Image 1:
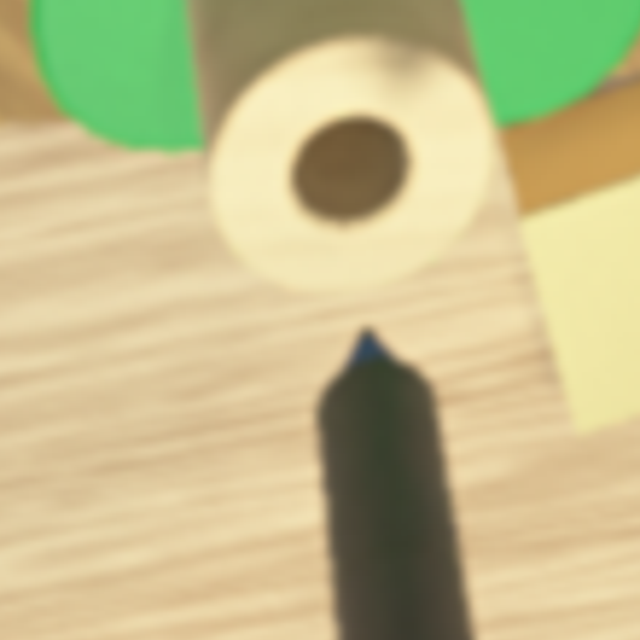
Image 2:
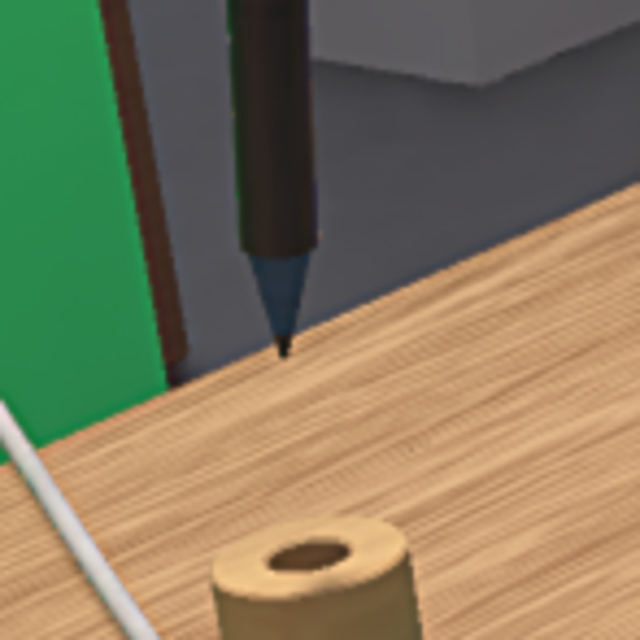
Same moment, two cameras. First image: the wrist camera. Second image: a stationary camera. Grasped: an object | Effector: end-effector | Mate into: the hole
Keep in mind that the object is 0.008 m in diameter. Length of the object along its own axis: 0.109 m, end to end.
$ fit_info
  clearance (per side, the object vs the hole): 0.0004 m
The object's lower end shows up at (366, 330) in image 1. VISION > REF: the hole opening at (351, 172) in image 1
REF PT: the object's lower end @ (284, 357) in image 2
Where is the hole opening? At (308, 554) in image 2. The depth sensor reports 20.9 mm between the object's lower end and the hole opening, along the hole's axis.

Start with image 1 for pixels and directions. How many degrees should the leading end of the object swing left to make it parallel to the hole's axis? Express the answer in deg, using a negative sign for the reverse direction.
1
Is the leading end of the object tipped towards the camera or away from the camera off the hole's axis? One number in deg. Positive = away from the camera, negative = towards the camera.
8
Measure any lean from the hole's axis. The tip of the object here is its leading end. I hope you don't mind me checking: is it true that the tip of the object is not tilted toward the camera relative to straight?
Yes
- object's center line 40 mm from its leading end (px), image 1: (403, 629)
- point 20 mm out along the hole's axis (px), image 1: (379, 322)
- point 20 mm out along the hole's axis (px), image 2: (277, 369)
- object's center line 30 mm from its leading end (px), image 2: (270, 69)
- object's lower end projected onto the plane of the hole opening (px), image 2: (316, 551)
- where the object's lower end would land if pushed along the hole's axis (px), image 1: (337, 173)
